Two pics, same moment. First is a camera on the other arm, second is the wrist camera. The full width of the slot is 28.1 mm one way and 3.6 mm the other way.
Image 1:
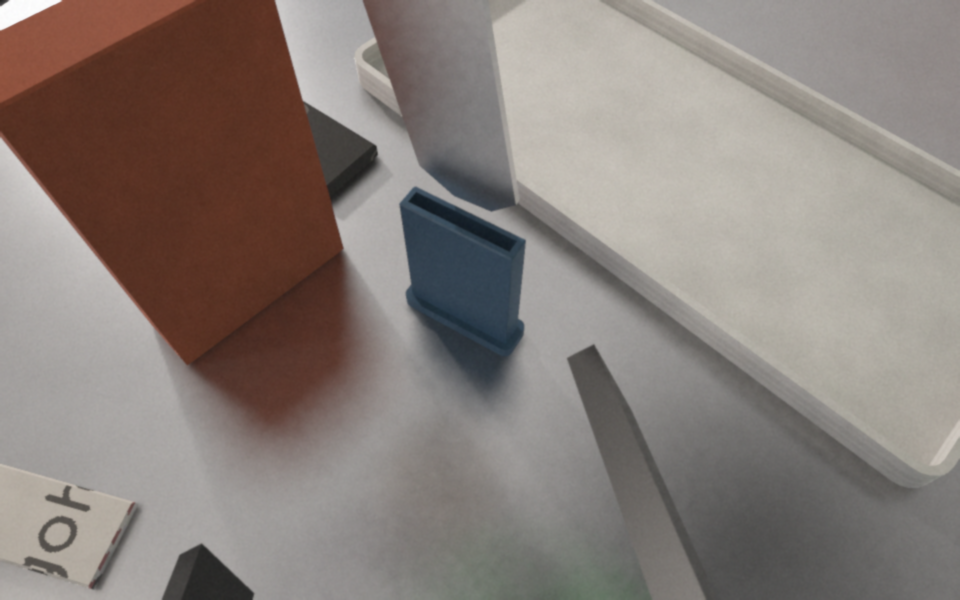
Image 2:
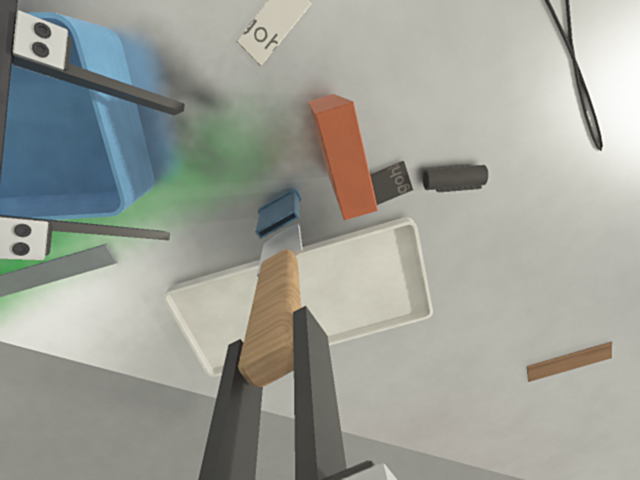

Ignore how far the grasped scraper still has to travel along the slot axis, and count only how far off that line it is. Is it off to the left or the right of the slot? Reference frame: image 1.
right

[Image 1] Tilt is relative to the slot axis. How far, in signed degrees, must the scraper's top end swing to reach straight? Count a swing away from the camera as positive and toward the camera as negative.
+3.2°

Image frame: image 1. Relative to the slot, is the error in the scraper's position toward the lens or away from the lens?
Away from the lens

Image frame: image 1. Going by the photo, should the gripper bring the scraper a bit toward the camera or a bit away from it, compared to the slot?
A bit toward the camera, 4.9 mm.

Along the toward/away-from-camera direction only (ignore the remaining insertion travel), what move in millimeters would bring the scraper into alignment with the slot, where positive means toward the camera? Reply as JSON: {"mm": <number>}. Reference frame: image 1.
{"mm": 4.9}

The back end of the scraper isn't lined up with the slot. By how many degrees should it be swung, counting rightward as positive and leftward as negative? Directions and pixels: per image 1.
+8.4°
